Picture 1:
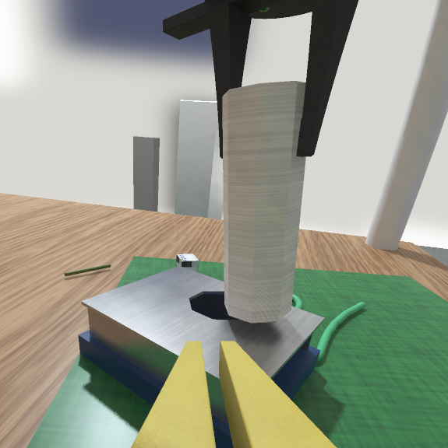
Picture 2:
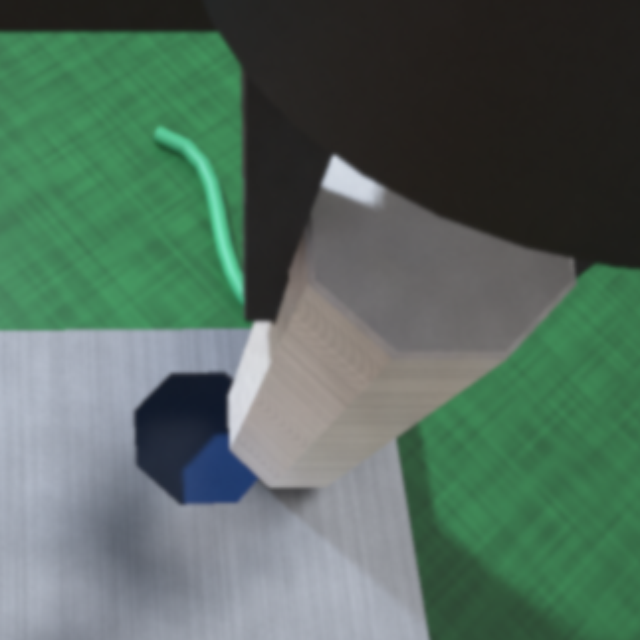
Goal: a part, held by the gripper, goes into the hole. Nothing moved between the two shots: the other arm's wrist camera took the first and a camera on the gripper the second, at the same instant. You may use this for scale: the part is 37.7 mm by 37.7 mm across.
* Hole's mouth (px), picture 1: (220, 304)
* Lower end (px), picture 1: (256, 307)
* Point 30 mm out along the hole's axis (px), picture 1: (225, 262)
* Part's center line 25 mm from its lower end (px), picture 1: (258, 270)
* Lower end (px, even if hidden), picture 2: (294, 423)
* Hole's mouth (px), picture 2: (203, 436)
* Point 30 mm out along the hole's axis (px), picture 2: (222, 401)
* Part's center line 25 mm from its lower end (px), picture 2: (311, 400)
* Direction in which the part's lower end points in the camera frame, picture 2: [0.00, 0.24, 0.97]
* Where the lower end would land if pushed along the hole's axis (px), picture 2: (287, 430)
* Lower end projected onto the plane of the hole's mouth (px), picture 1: (254, 317)
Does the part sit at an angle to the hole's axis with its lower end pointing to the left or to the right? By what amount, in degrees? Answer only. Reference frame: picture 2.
Right, 6 degrees
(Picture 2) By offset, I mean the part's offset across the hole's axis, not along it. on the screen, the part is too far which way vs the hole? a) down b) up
b
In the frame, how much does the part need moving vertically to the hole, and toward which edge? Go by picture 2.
2.5 mm, toward the bottom edge
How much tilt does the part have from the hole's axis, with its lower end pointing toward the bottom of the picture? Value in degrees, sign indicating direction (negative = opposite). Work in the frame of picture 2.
-4
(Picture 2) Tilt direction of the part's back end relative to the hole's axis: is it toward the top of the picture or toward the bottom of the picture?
Down
